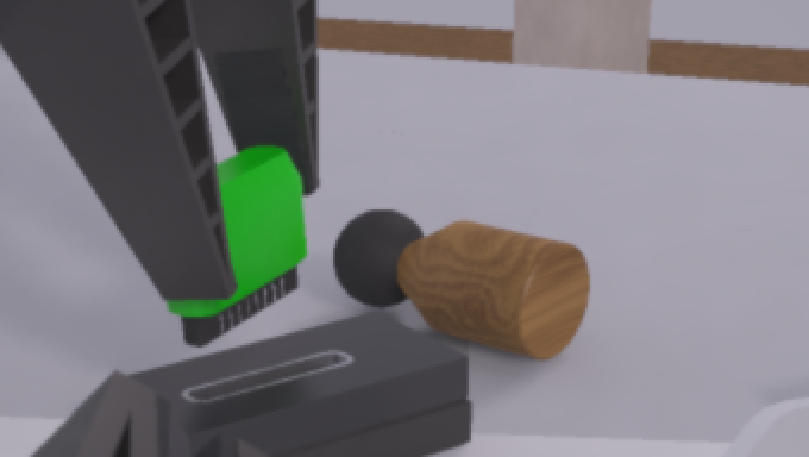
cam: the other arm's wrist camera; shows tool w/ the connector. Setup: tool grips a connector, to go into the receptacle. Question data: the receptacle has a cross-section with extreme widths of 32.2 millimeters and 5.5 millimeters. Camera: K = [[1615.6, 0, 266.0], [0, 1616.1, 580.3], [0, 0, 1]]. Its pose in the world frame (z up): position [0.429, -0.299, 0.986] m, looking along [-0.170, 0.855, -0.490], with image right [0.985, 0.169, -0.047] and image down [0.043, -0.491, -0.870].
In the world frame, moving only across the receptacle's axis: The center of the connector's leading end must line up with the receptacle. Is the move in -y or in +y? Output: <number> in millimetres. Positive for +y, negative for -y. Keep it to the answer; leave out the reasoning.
-11.1

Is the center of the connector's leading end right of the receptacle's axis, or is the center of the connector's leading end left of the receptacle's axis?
left

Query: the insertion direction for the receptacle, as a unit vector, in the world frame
[0.00, 0.00, -1.00]

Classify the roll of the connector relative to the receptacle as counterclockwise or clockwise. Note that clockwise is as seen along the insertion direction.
counterclockwise

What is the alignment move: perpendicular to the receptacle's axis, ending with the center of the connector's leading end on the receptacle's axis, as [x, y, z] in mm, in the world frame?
[6.4, -11.1, 0.0]

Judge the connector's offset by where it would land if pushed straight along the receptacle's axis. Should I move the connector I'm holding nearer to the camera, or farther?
I should move it nearer.

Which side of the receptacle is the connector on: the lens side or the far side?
the far side

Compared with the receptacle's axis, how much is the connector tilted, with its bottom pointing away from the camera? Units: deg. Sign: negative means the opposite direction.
2

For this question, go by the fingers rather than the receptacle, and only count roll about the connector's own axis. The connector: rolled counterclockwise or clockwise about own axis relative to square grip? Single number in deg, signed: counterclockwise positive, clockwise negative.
-12

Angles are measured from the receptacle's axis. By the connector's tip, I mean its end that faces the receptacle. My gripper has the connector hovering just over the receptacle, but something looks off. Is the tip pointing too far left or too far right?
Too far right.
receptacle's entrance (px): [269, 376]
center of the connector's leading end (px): [243, 314]
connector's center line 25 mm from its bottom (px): [228, 183]
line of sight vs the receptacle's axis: 68°
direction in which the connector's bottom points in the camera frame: [0.10, 0.85, 0.52]
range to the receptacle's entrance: 29.6 cm

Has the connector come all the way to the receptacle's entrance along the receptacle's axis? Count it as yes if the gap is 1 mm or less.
no
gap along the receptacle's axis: 7.6 mm
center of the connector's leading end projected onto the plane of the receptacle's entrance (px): [245, 353]
